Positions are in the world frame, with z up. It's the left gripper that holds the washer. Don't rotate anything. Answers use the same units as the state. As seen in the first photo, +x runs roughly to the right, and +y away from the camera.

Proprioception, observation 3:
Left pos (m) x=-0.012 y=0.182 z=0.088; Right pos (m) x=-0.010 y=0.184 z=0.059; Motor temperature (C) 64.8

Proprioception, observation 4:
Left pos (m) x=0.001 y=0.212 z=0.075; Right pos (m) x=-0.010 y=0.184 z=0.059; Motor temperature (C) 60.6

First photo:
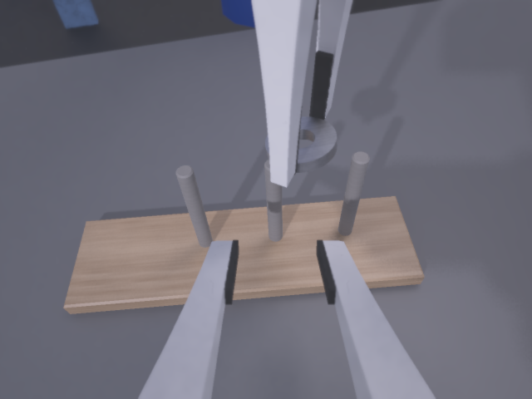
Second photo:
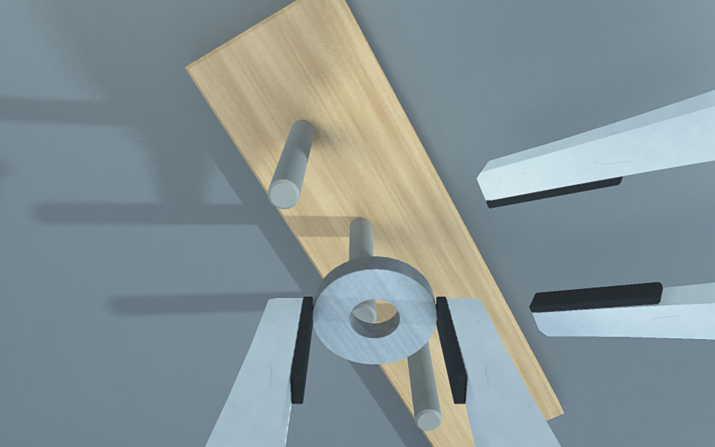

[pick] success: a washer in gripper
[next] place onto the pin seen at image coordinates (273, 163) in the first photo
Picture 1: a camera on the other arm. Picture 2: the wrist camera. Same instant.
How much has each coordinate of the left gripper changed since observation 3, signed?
x=0.013 y=0.030 z=-0.013
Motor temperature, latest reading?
60.6 C
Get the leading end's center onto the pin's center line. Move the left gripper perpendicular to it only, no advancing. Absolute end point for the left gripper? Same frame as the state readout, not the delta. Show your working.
Now at x=0.001 y=0.212 z=0.075
Move by x=-0.009 y=0.008 z=0.000
x: 0.001 - 0.009 = -0.008
y: 0.212 + 0.008 = 0.220
z: 0.075 + 0.000 = 0.075
Answer: x=-0.008 y=0.220 z=0.075
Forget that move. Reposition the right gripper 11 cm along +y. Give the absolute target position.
x=-0.010 y=0.294 z=0.059
